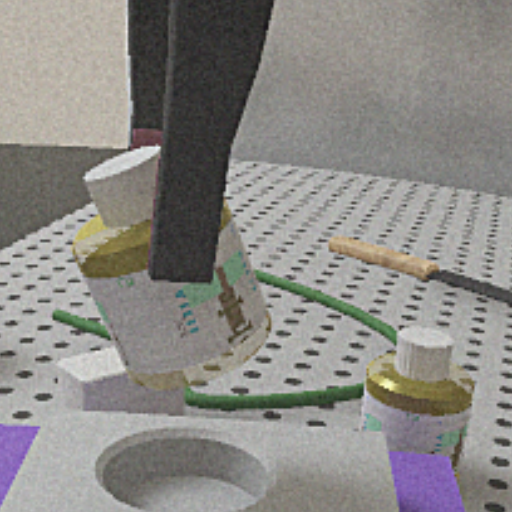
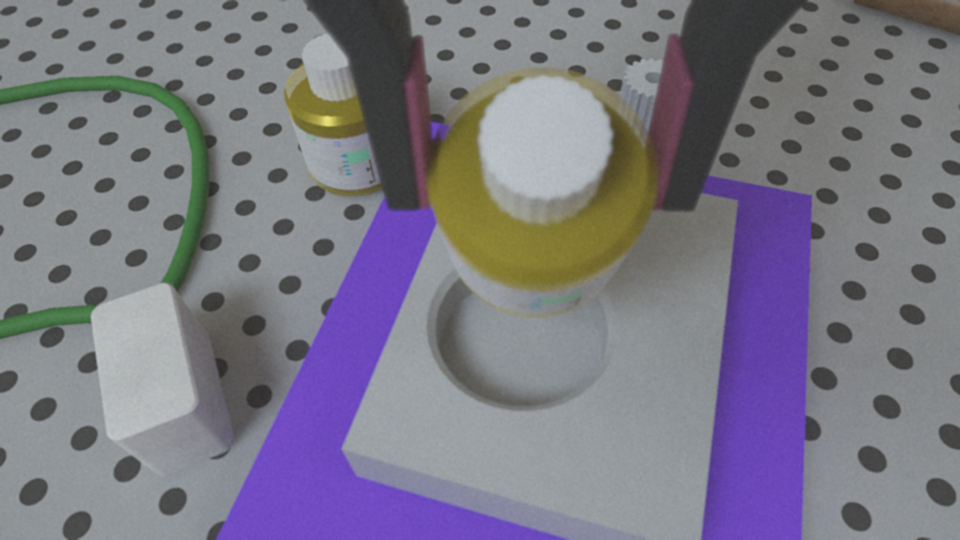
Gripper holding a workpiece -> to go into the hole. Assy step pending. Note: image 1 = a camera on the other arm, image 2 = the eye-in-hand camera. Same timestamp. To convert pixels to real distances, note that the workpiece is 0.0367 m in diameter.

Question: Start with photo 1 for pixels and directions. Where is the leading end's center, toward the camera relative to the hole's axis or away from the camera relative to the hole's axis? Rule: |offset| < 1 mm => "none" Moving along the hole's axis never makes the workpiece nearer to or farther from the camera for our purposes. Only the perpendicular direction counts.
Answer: Toward
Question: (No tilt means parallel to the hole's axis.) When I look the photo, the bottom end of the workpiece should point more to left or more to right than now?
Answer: left
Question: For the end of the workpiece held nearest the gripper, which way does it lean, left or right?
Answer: left
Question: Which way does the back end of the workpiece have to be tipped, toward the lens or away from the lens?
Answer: Away from the lens
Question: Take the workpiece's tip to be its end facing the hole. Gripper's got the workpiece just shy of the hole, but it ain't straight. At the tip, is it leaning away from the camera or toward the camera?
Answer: Away
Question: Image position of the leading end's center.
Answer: (201, 352)
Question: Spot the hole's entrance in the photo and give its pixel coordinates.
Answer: (186, 468)
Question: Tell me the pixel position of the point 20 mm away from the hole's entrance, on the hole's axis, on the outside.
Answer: (188, 397)
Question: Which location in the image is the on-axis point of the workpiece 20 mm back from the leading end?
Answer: (171, 279)
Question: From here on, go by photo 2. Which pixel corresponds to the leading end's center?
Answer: (534, 232)
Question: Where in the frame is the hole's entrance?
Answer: (521, 321)
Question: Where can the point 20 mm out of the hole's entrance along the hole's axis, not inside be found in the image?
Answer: (523, 276)
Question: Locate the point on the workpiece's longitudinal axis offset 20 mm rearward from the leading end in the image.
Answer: (538, 203)
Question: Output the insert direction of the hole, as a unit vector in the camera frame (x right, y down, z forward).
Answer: [0.03, 0.56, 0.82]
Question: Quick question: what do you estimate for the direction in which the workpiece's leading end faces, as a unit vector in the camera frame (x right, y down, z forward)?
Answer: [0.05, 0.22, 0.98]
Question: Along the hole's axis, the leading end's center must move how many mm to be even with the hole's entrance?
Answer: 32.5 mm
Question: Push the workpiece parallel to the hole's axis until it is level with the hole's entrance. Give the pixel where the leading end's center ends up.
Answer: (529, 312)
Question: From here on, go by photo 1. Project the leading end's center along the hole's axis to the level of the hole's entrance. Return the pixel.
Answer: (198, 471)
